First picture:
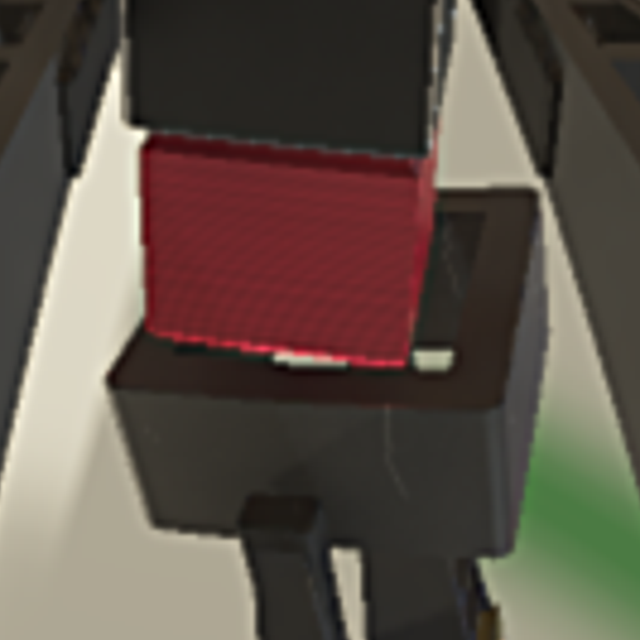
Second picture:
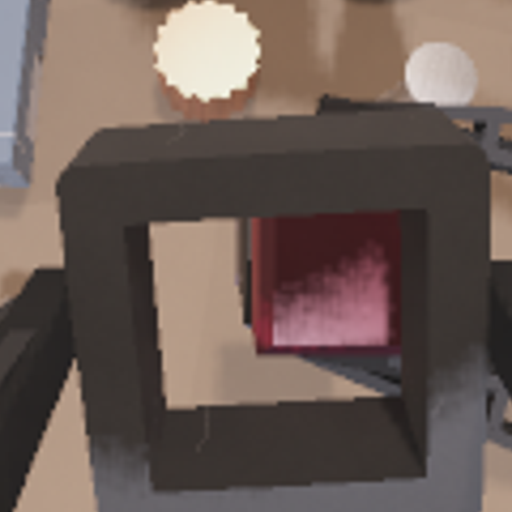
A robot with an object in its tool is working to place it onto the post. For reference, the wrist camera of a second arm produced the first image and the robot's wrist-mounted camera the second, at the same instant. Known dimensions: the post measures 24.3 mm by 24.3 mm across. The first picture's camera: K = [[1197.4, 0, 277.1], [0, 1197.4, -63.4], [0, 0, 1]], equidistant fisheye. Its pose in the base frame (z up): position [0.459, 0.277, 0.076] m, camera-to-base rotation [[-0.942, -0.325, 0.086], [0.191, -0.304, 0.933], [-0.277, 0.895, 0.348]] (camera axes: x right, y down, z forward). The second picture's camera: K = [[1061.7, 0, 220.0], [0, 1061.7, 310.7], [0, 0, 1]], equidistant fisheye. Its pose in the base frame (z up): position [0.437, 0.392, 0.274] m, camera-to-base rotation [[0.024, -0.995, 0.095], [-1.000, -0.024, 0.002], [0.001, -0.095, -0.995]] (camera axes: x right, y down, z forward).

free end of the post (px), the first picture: (298, 293)
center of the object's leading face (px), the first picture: (338, 281)
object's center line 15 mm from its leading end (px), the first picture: (355, 385)
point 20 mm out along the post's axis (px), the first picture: (295, 441)
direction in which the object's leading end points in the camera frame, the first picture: [-0.16, -0.94, -0.30]
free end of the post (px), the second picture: (358, 263)
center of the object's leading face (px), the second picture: (278, 289)
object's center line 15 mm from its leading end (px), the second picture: (281, 336)
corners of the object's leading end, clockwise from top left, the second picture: (87, 128), (449, 107), (449, 436), (123, 453)
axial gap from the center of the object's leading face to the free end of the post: 0.5 cm
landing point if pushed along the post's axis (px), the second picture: (276, 283)
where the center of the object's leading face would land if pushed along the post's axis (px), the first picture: (340, 245)

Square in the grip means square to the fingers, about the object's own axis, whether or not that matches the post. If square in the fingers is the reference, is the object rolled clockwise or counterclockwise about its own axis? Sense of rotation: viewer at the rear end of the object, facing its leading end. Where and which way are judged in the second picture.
counterclockwise

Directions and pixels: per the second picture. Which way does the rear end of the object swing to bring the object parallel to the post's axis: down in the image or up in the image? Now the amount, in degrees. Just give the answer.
9° up

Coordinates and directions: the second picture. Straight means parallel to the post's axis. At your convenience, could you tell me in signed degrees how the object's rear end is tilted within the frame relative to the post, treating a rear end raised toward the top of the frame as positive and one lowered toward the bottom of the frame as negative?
-9°

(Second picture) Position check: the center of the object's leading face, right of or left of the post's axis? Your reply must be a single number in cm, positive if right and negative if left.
-1.0

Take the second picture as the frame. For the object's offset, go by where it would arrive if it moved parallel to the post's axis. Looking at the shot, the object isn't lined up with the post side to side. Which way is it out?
Left

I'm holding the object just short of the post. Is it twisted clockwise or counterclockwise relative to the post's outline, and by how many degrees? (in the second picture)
Counterclockwise, 4 degrees.

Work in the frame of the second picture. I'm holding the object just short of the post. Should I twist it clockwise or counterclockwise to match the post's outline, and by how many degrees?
Clockwise, 4 degrees.

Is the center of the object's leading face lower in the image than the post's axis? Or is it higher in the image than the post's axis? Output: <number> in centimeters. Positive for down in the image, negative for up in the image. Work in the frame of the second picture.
0.3

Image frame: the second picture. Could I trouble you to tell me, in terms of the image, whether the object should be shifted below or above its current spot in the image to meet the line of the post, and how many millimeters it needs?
Above, 3 mm
